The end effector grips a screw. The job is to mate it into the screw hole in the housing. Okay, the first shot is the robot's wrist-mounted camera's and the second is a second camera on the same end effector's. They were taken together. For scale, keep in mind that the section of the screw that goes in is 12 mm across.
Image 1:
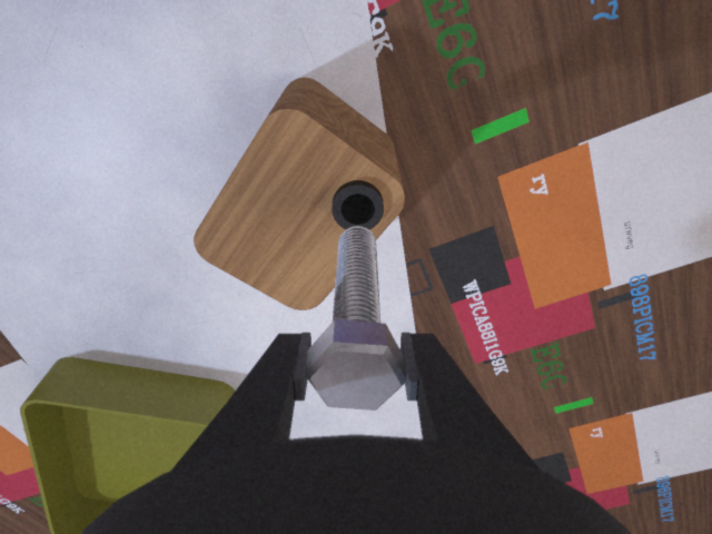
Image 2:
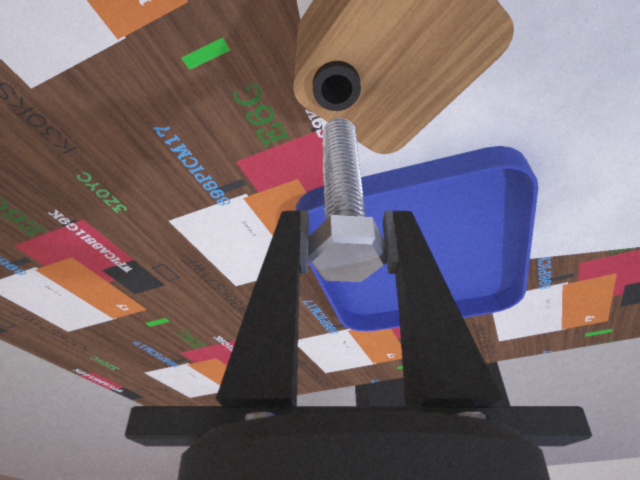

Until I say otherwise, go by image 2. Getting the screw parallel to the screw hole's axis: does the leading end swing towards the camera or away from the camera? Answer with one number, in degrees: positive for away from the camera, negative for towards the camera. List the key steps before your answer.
If it were straight, the screw would be seen about 34° from end-on
It's seen about 34° from end-on
Its back end leans 34 - 34 = 0°
So: 0

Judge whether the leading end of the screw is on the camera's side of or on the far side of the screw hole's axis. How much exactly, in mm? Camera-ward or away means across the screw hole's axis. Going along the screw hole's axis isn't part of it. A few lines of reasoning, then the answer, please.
Image 2: leading end at [339, 131], screw hole at [336, 89]
Image 1: leading end at [357, 241], screw hole at [357, 209]
Let g be the gap along the axis, d the offset away from image 2's camera, and s the offset to the right in image 2
s ≈ 0.0 mm
In image 2 it looks 14.0 mm out along the axis: 0.48 g + 0.88 d = 14.0
In image 1 it looks 10.1 mm out along the axis: 0.43 g - 0.9 d + 0.07 s = 10.1
Solving: g = 26.5 mm, d = 1.4 mm
So: Far side, 1.4 mm

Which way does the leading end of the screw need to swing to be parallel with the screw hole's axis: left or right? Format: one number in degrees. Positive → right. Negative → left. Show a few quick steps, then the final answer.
Leading end at [339, 131]
50 mm back along its center line: [346, 236]
If it were straight, that would be at [345, 236]
The difference has a component of 1.1 px right
At about 3.63 px/mm, that's 1.1 / 3.63 = 0.3 mm
Its back end leans asin(0.3 / 50) = 0° that way
So: 0
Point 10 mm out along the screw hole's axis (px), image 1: [357, 221]
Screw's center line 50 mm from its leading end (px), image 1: [356, 351]
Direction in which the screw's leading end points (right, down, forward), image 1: [0.01, -0.53, 0.85]
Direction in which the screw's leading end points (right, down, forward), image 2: [-0.01, -0.76, 0.65]
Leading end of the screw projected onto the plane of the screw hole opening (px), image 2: [336, 93]
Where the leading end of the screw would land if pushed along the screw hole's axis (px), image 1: [357, 205]
